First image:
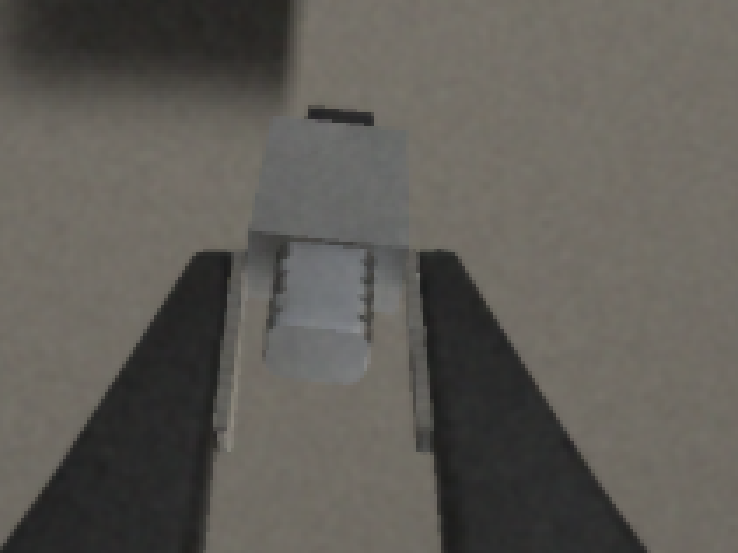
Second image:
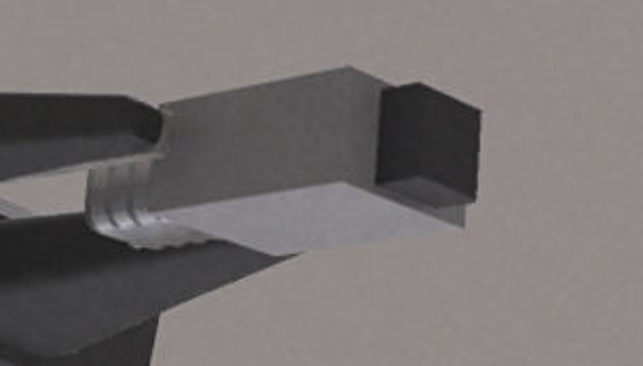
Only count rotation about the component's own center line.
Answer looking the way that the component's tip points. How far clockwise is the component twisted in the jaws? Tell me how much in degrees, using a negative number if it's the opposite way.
6
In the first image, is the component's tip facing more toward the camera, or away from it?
away
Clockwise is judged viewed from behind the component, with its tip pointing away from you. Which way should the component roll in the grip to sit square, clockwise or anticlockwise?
anticlockwise
